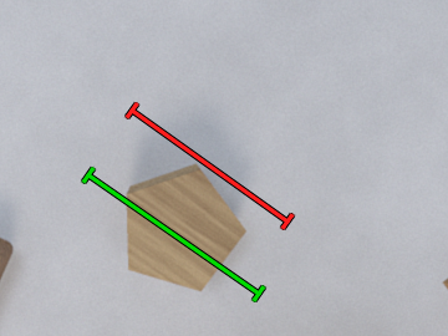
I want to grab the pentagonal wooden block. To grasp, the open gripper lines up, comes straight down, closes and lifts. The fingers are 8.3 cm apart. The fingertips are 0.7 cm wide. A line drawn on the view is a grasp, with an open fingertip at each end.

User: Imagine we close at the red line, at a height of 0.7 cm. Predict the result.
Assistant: A finger catches its edge, and pushes it aside.
